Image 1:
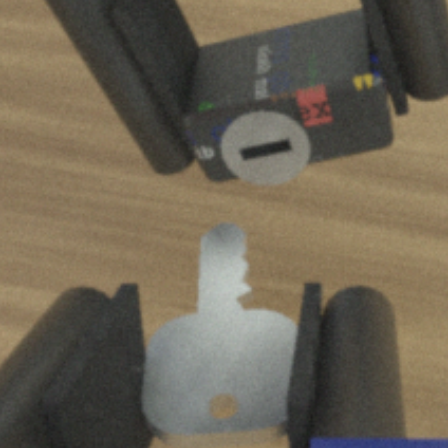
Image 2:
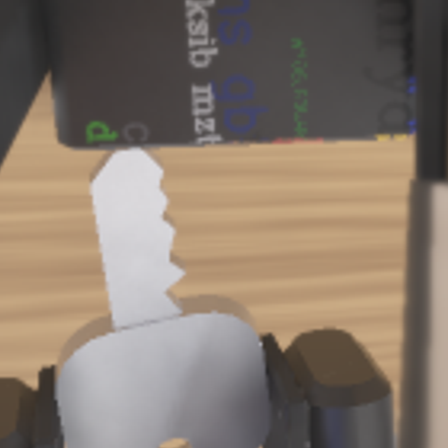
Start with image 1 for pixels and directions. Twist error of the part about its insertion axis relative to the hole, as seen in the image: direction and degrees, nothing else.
clockwise 12°

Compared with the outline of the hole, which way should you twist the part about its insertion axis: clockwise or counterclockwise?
Twist it counterclockwise.

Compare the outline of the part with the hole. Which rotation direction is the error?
Clockwise

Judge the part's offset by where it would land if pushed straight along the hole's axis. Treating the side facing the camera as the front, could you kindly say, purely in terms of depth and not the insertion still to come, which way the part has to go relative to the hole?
Toward the front

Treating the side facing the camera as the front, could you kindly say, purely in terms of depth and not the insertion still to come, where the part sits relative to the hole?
Behind it

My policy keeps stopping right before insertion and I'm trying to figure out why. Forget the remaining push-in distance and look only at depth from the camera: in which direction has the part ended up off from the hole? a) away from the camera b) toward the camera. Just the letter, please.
a

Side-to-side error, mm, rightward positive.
-5.1 mm

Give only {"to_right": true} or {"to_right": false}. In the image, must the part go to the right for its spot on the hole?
{"to_right": true}

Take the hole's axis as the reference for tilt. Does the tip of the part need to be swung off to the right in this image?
Yes.

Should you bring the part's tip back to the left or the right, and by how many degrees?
The right, 3°
